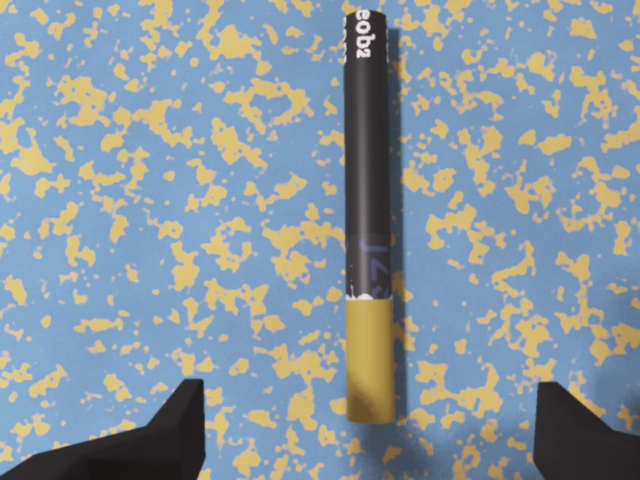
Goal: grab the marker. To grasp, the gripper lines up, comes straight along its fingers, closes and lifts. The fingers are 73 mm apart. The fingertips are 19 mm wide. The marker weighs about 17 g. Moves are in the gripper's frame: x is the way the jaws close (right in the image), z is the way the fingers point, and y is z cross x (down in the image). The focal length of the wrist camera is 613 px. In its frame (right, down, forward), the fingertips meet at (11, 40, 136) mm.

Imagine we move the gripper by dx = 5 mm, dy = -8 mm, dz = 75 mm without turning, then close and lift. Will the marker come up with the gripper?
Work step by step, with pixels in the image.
Open fingertips: (263, 298) and (477, 300)
Their height above the table: 9 mm
Way in: clear.
The fingers overlap it by 10 mm from their tips.
Width at the pads: 15 mm
Once gripped, the pads press on it head-on.
Weight: about 17 g
Center of mass: (367, 214)
The pads can hold that.
Answer: Yes.
